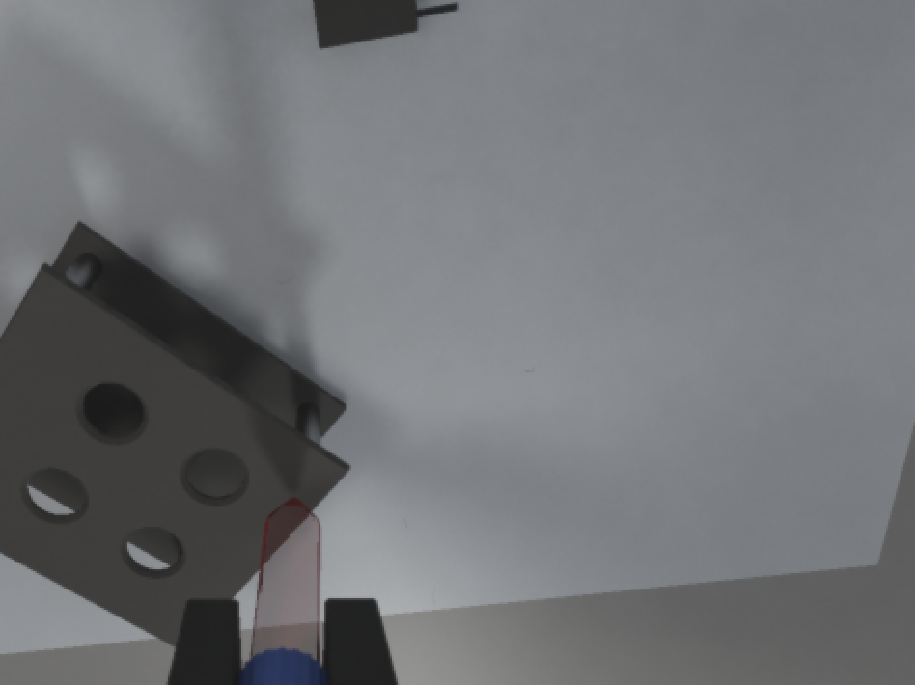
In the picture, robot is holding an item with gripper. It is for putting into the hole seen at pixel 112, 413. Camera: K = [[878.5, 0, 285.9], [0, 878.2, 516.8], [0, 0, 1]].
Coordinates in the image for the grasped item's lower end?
[294, 503]

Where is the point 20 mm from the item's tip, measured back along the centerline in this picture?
[290, 567]

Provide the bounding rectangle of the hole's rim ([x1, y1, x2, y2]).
[81, 384, 143, 440]

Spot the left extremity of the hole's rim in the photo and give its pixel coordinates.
[81, 406]

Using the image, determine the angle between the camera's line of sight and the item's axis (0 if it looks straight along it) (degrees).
31°

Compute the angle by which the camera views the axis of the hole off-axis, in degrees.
30°

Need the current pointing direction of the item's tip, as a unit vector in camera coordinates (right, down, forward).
[0.04, -0.53, 0.85]

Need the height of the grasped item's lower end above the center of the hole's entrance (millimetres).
2 mm

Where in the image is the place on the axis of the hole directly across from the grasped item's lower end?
[110, 418]

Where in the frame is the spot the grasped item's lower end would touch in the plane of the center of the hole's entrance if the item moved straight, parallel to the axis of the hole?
[294, 497]

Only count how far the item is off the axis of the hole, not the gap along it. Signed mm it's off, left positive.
-34 mm

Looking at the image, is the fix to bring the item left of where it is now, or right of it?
The fix is to bring it left.

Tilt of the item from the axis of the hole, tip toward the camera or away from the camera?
Away

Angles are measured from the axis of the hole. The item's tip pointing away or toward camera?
away

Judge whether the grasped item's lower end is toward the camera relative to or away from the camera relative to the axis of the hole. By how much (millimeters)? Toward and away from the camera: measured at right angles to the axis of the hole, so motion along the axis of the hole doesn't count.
Away, 9 mm

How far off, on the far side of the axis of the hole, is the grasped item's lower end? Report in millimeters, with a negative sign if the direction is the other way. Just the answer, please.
9
